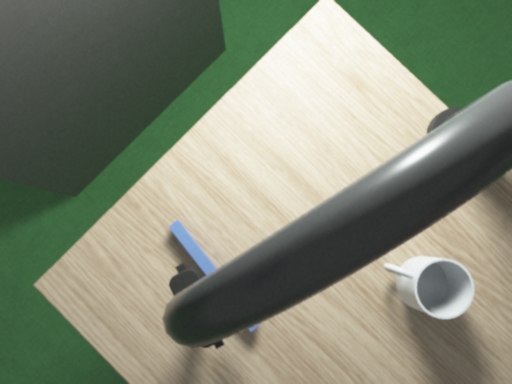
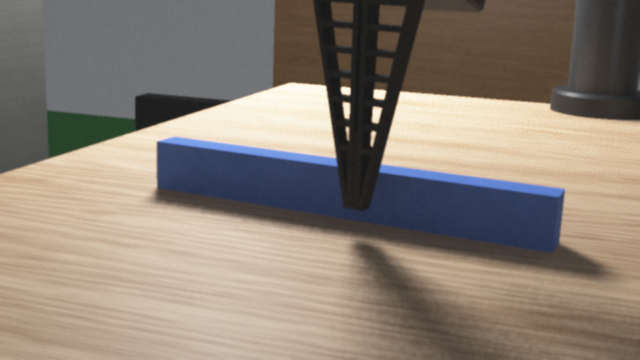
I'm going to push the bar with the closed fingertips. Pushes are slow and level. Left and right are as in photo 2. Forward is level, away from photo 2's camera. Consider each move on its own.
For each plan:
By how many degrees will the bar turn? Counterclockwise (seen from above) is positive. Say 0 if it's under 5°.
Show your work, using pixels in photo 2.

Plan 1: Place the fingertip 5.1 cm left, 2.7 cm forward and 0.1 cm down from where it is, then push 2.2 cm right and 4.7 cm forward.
Center of mass: (342, 188)
Path: (248, 190) to (295, 170)
Looking along the push, its line passes 3.8 cm left of the center of mass.
Pushing on the left turns it clockwise.
Answer: -19

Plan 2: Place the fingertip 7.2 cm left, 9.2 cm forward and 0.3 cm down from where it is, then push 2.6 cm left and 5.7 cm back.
Center of mass: (342, 188)
Path: (219, 164) to (152, 187)
Looking along the push, its line passes 8.5 cm right of the center of mass.
Pushing on the right turns it counterclockwise.
Answer: 22

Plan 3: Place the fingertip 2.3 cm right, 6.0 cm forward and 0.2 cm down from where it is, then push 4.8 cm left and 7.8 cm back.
Center of mass: (342, 188)
Path: (394, 181) to (298, 220)
Looking along the push, its line passes 1.0 cm left of the center of mass.
Pushing on the left turns it clockwise.
Answer: -33
